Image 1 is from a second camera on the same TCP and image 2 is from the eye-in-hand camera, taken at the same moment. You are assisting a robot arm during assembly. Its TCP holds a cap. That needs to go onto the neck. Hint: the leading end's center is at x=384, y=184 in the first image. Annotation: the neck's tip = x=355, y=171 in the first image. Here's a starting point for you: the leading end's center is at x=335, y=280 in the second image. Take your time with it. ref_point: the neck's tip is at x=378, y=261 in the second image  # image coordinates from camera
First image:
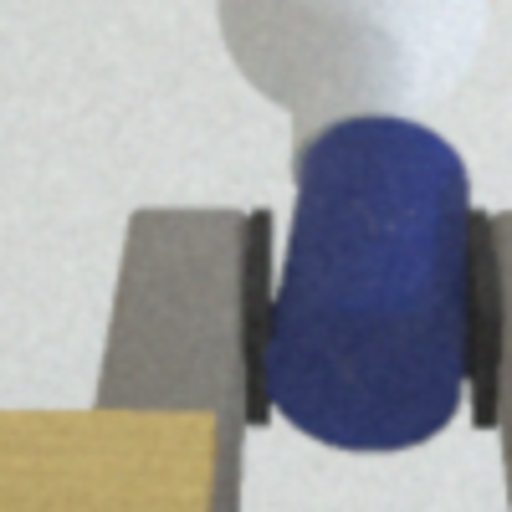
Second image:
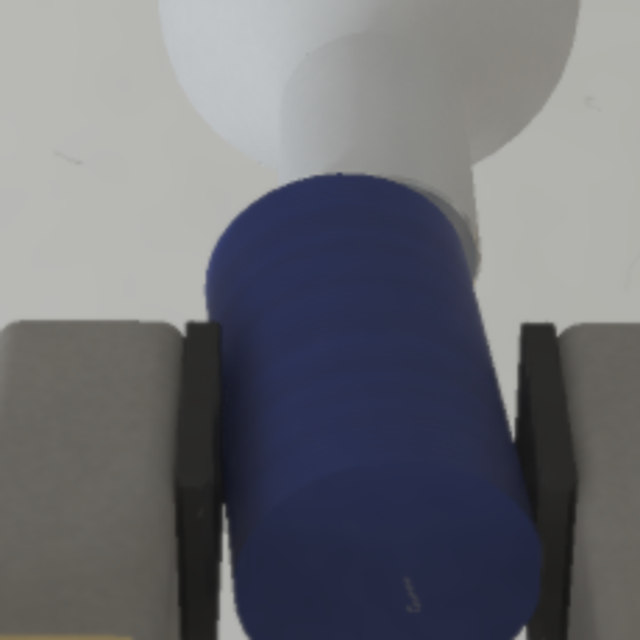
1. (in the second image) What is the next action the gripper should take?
Tilt the cap's tail end 5° left, pivoting on its leading end. Shift the cap 3 mm right. Then slide it straight on.

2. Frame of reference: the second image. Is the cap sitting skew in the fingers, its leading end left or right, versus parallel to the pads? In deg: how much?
5° left
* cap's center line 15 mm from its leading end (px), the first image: x=373, y=285
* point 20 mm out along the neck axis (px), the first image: x=358, y=306
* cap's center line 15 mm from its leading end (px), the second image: x=363, y=435
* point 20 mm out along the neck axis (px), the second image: x=387, y=472
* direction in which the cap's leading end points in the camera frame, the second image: [-0.05, -0.49, 0.87]
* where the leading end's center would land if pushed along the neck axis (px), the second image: x=335, y=261
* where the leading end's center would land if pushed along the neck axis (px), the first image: x=383, y=171
